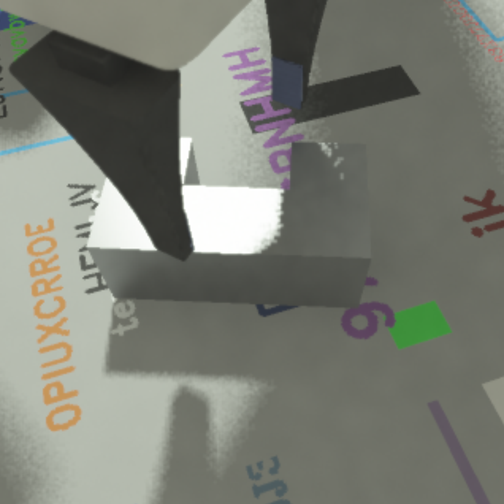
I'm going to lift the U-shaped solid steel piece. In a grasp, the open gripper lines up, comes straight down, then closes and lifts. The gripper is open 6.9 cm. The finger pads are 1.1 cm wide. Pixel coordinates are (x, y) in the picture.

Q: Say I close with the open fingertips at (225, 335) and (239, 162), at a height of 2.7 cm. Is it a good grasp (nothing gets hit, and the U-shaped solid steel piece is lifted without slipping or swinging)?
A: Yes
